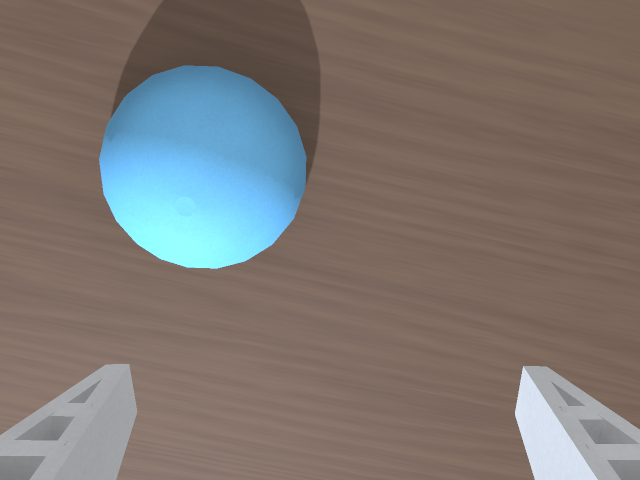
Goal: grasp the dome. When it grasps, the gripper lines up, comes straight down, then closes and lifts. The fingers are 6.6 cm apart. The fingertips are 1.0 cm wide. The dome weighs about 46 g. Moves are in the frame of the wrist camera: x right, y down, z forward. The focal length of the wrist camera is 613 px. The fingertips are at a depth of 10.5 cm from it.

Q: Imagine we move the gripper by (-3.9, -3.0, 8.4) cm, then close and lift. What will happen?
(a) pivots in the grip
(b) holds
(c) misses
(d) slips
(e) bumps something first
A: d
